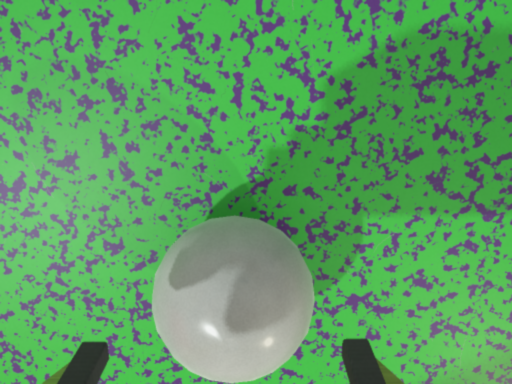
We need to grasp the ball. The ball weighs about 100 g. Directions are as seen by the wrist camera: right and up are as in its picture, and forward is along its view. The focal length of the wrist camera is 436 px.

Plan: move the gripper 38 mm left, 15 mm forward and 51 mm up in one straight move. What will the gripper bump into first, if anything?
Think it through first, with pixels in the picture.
Path of the gripper's tip: (225, 348) to (118, 187)
Height above the table: 85 mm to 56 mm
Nothing is in the way.
Answer: Nothing

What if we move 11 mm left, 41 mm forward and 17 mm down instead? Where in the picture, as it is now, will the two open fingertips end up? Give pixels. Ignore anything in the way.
(116, 355) and (295, 353)

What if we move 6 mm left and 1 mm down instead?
(88, 352) and (320, 349)

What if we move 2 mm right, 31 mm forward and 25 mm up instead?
(140, 256) and (330, 254)
